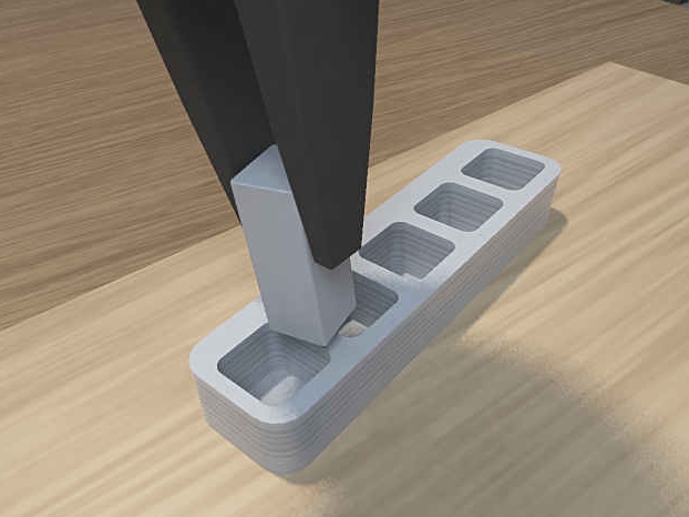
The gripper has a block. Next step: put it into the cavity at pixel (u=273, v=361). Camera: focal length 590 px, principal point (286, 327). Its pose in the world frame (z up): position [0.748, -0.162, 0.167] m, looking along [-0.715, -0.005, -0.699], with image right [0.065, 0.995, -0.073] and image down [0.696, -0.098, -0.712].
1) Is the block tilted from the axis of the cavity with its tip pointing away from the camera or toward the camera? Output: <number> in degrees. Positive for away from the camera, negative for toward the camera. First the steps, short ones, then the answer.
Tip at (313, 317)
50 mm back along its center line: (286, 181)
If it were straight, that would be at (305, 182)
The difference has a component of 3.6 px away from the camera
At about 1.95 px/mm, that's 3.6 / 1.95 = 1.8 mm
Its upper end leans asin(1.8 / 50) = 2° that way, so its tip points toward the camera
Answer: -2

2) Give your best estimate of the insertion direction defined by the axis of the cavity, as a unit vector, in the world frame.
[0.00, 0.00, -1.00]

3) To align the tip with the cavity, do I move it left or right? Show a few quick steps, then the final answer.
Tip at (313, 317), cavity at (273, 361)
Gap along the axis ≈ 6.1 mm
Pushed straight in, it lands at (314, 330)
Its miss has a component of 43.0 px right
Scale that way ≈ 3.06 px/mm
Offset = 43.0 / 3.06 = 14.1 mm
Answer: Left

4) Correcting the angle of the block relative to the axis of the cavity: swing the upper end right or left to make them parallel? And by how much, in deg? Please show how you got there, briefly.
Tip at (313, 317)
50 mm back along its center line: (286, 181)
If it were straight, that would be at (305, 182)
The difference has a component of 19.2 px left
At about 3.72 px/mm, that's 19.2 / 3.72 = 5.2 mm
Its upper end leans asin(5.2 / 50) = 6° that way, so its tip points right
Answer: 6 degrees right

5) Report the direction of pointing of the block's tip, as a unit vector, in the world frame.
[0.04, 0.10, -0.99]

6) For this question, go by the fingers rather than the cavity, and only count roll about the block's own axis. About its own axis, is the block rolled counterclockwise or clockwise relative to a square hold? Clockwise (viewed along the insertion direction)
Counterclockwise

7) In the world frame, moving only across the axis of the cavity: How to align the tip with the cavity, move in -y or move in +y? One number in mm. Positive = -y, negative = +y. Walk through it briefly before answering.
Move right ≈ -14.1 mm, along [0.01, 1.00, 0.00]
Move away from the camera ≈ -12.1 mm, along [-1.00, 0.01, 0.00]
y: -14.1 × 1.0 + -12.1 × 0.01 = -14.2 mm
Answer: 14.2

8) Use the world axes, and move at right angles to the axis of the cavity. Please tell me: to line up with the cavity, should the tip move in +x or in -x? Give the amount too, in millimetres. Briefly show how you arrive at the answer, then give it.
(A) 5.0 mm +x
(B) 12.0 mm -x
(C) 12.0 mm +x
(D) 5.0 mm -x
Move right ≈ -14.1 mm, along [0.01, 1.00, 0.00]
Move away from the camera ≈ -12.1 mm, along [-1.00, 0.01, 0.00]
x: -14.1 × 0.01 + -12.1 × -1.0 = 12.0 mm
Answer: C

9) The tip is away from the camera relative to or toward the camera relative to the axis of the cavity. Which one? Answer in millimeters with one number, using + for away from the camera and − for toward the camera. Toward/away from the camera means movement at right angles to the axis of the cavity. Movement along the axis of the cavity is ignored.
12.1

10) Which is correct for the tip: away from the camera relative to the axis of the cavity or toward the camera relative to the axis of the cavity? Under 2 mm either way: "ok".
Away

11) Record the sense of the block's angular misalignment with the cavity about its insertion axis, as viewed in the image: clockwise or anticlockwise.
anticlockwise

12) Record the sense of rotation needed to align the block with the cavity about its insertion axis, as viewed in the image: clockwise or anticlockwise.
clockwise

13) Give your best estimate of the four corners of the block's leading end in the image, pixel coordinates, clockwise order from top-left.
(303, 290), (356, 305), (324, 346), (270, 329)

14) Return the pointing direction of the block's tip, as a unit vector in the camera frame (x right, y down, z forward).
[0.18, 0.72, 0.67]

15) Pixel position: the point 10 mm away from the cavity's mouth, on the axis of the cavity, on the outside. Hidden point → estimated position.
(270, 339)

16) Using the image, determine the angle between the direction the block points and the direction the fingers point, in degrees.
0

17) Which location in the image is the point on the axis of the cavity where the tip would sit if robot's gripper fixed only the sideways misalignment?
(272, 348)

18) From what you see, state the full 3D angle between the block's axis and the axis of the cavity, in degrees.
6
